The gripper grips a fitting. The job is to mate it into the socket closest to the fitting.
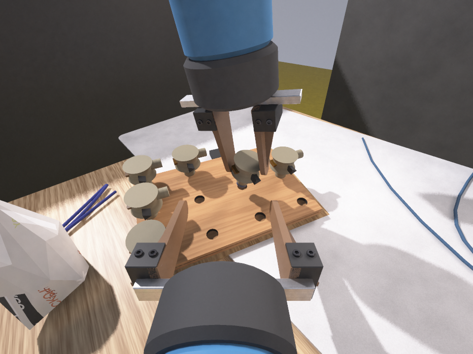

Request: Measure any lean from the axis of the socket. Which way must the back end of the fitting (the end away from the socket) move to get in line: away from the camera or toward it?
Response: Away from the camera

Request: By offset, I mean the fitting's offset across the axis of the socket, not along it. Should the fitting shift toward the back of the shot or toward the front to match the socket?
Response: Toward the back

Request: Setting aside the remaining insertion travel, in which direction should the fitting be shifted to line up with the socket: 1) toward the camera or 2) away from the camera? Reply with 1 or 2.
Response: 2

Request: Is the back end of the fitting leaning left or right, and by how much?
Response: Right, 10°

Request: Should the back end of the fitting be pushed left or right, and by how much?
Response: Left, 10°

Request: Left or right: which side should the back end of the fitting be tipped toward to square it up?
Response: Left
